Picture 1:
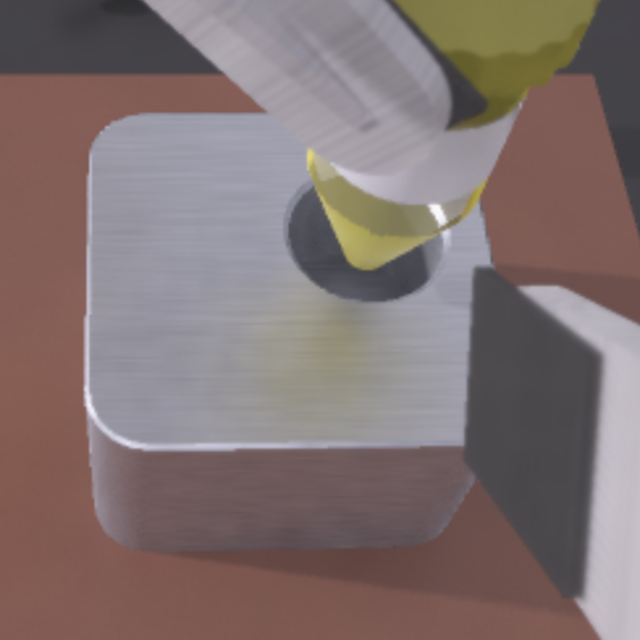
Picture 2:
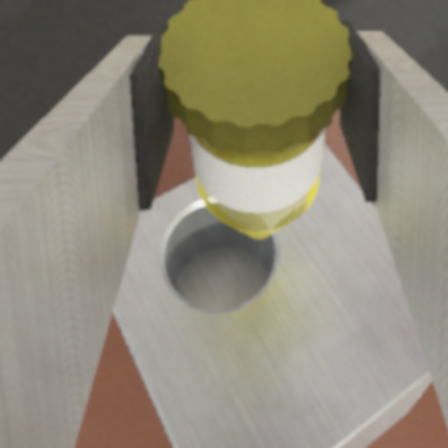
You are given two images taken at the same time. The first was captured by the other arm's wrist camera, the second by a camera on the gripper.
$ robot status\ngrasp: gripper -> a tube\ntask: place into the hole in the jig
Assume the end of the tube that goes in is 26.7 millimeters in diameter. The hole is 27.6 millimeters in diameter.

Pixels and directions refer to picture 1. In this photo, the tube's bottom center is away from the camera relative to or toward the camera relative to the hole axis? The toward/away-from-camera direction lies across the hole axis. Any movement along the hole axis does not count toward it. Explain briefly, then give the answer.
Picture 1: bottom at [364, 253], hole at [366, 232]
Picture 2: bottom at [259, 225], hole at [220, 250]
Let g be the gap along the axis, d the offset away from picture 1's camera, and s the offset to the right in picture 1
s ≈ 0.7 mm
In picture 1 it looks -3.6 mm out along the axis: 0.59 g + 0.81 d = -3.6
In picture 2 it looks 9.9 mm across the axis (right is positive): -1.0 d - 0.1 s = 9.9
Solving: g = 7.6 mm, d = -10.0 mm
=> Toward
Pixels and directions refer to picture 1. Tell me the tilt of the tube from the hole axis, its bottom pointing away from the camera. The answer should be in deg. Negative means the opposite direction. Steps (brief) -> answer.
If it were straight, the tube would be seen about 35° from end-on
It's seen about 36° from end-on
Its upper end leans 36 - 35 = 1° away from the camera, so its bottom points toward the camera
=> -1
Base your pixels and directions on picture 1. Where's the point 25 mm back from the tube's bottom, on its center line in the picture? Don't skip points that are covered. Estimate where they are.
[396, 160]
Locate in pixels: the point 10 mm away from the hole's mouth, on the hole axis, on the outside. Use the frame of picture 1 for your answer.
[376, 198]
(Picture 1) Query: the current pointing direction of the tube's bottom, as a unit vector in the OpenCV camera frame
[-0.07, 0.54, 0.84]
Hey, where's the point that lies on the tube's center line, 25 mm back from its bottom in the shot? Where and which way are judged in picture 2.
[258, 170]
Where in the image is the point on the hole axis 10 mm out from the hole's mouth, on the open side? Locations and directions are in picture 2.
[219, 232]
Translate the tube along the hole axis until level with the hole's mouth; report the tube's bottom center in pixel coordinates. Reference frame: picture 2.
[259, 239]
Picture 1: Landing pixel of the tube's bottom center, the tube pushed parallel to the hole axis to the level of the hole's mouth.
[357, 278]
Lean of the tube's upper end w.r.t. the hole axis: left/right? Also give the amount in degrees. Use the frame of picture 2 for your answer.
1 degree left
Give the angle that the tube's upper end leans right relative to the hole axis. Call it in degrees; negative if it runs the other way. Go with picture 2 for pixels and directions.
-1
